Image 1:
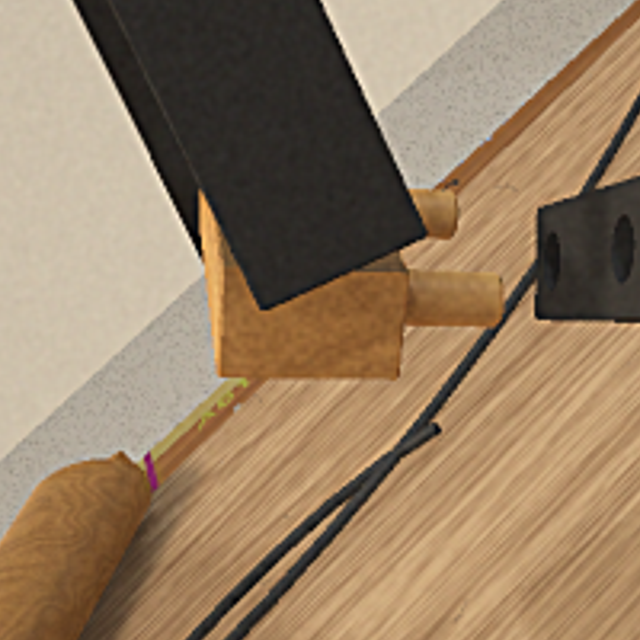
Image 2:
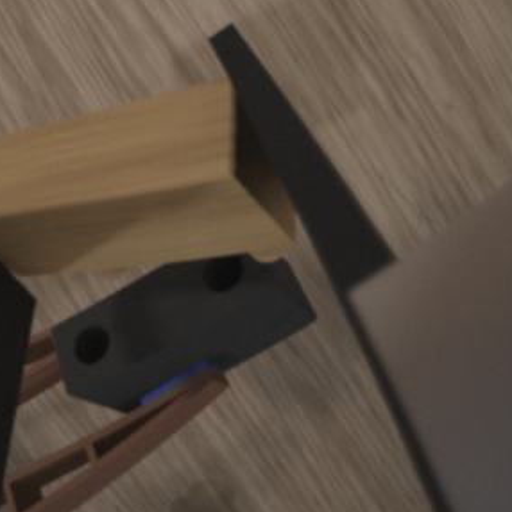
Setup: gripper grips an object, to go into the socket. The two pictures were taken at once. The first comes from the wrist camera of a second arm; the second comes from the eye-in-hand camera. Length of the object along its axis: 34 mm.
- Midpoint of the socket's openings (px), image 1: [584, 255]
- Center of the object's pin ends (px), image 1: [475, 255]
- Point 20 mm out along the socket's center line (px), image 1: [426, 249]
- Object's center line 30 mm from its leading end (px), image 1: [239, 245]
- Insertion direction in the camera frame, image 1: [0.95, 0.00, 0.31]
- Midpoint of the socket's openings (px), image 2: [155, 310]
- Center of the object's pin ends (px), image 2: [188, 255]
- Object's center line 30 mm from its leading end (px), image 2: [83, 172]
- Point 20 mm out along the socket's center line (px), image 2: [93, 273]
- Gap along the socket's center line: 10.9 mm
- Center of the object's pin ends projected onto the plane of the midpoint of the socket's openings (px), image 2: [216, 276]
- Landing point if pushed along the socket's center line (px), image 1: [554, 258]
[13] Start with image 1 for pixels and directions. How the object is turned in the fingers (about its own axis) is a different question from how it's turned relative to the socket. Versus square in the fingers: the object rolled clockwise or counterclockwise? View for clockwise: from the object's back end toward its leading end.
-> Clockwise
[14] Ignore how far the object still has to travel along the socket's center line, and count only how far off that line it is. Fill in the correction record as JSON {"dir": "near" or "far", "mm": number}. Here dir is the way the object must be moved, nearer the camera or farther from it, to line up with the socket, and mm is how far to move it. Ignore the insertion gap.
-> {"dir": "near", "mm": 12.8}
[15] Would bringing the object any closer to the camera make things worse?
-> No
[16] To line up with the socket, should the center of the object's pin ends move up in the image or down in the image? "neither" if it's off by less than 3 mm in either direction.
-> neither
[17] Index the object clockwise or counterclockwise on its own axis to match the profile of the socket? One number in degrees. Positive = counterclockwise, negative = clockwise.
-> 26
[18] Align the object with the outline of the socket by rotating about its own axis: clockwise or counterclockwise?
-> Counterclockwise
